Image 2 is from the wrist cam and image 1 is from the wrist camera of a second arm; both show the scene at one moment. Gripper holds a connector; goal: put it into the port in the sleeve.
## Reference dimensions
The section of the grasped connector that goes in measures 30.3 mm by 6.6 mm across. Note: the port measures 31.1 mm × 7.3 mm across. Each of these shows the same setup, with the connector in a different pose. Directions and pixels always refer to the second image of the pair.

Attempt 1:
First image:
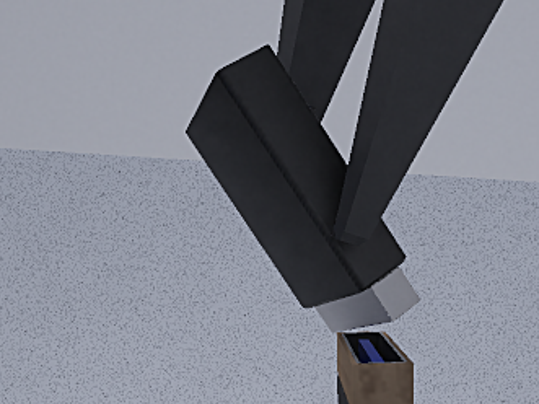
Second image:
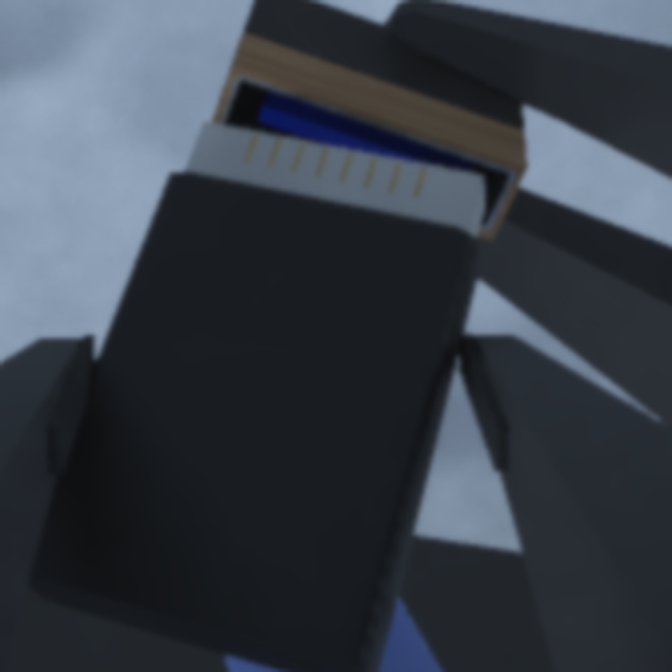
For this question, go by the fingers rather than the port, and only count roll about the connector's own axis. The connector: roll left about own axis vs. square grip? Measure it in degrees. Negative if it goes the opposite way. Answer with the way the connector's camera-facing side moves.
8
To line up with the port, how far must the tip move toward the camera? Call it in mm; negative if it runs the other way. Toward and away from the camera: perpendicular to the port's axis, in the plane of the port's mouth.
-1.2
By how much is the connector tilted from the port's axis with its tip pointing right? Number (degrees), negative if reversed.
8
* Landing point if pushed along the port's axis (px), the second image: (346, 140)

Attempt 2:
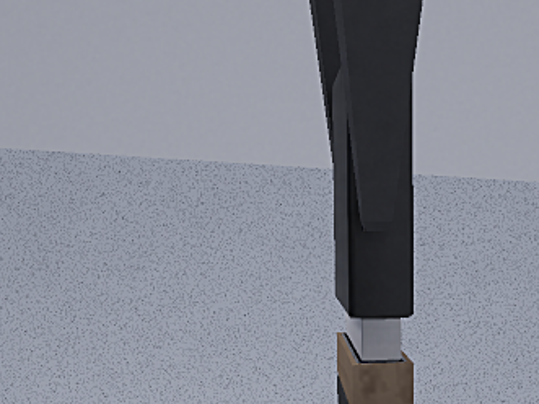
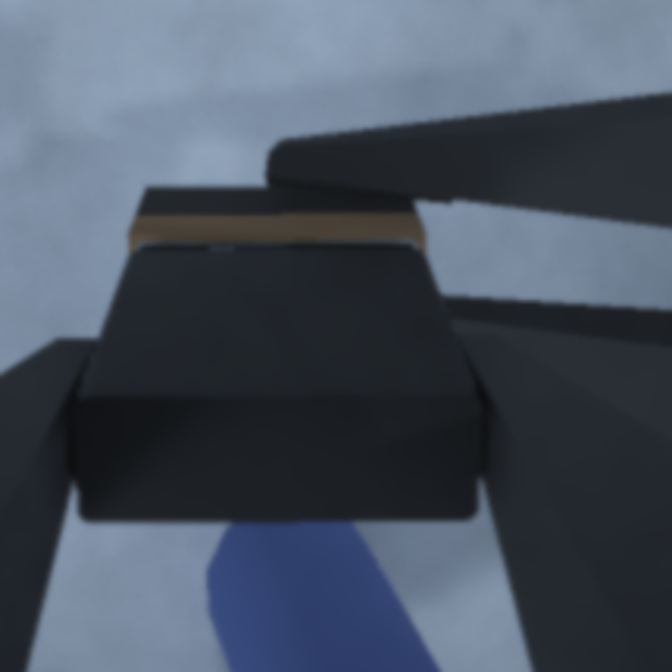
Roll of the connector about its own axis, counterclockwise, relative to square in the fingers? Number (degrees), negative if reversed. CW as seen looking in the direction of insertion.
0
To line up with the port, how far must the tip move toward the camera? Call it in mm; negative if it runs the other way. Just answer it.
0.0
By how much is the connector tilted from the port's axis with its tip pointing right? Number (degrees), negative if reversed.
0
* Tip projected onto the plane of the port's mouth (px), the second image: (277, 275)
